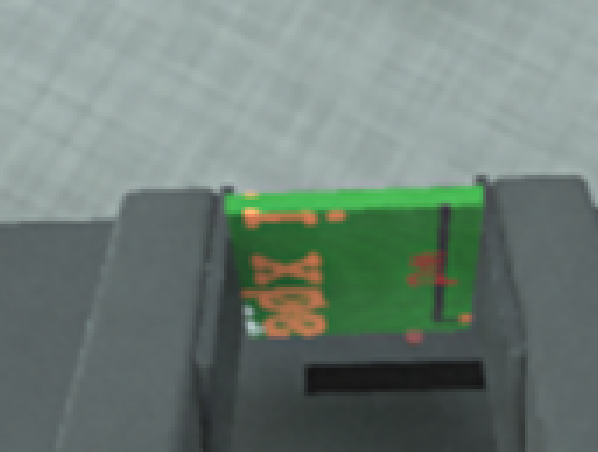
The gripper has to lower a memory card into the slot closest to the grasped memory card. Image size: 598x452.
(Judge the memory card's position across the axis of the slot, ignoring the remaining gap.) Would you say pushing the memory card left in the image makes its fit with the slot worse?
Yes

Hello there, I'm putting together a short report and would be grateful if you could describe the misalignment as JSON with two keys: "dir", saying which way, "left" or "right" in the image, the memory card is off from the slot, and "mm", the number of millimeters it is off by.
{"dir": "left", "mm": 7.3}

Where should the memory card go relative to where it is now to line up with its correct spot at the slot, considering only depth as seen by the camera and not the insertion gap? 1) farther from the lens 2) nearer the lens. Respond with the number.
2

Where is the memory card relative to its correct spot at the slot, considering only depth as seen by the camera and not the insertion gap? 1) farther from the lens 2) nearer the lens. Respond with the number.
1

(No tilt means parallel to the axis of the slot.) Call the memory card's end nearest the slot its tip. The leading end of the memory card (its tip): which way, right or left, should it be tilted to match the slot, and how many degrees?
Left, 4°

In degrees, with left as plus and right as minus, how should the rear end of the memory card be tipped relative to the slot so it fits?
-4°

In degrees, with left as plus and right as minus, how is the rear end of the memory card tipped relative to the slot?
+4°
